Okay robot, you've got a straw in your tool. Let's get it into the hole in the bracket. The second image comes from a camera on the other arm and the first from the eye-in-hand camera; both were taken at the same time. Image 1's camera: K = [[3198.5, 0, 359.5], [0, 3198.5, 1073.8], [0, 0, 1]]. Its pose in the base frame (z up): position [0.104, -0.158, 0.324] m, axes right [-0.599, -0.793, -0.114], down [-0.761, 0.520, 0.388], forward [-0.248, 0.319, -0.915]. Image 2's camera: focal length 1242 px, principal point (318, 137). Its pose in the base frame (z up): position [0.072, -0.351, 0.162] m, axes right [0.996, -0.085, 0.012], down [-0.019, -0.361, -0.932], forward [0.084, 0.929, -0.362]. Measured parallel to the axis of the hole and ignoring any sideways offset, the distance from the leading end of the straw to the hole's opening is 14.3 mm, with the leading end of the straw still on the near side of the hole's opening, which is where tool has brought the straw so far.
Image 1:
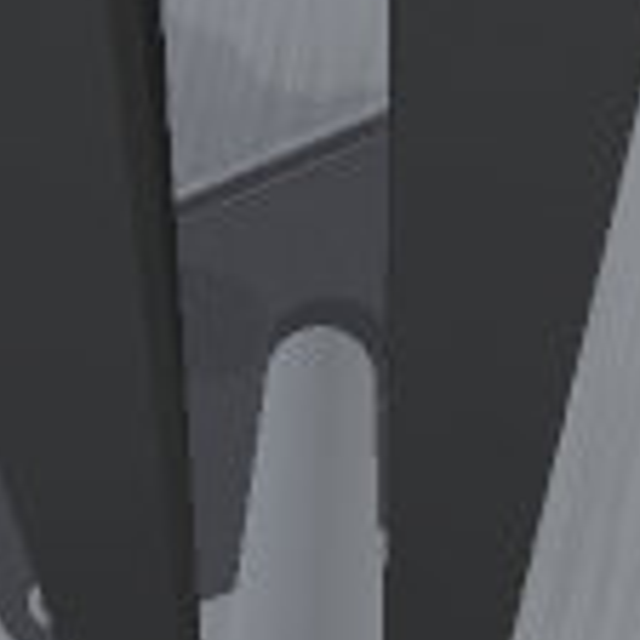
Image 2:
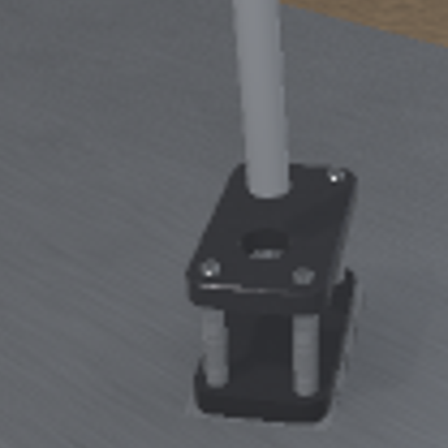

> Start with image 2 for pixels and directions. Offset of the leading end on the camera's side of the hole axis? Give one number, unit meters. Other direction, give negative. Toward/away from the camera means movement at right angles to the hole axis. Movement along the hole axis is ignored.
-0.0003

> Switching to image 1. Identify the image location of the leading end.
(320, 380)

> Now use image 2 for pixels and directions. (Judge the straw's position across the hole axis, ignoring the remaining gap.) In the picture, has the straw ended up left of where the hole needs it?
No

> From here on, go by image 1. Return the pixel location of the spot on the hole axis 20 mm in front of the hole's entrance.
(329, 398)

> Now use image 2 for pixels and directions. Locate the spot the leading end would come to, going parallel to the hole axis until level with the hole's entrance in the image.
(271, 242)

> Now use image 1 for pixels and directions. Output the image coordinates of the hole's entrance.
(332, 365)

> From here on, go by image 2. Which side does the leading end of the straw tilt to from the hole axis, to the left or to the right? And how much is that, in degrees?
Right, 2 degrees

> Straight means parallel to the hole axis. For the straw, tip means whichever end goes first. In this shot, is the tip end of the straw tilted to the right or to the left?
It's tilted to the right.

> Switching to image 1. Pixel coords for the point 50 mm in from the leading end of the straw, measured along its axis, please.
(312, 514)

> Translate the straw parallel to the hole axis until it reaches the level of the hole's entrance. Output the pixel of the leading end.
(322, 357)

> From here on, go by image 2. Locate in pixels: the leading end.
(269, 187)

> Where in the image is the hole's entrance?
(266, 243)

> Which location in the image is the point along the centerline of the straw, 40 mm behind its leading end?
(256, 18)

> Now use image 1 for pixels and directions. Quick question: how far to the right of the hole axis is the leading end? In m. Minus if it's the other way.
-0.0009

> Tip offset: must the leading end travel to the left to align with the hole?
No
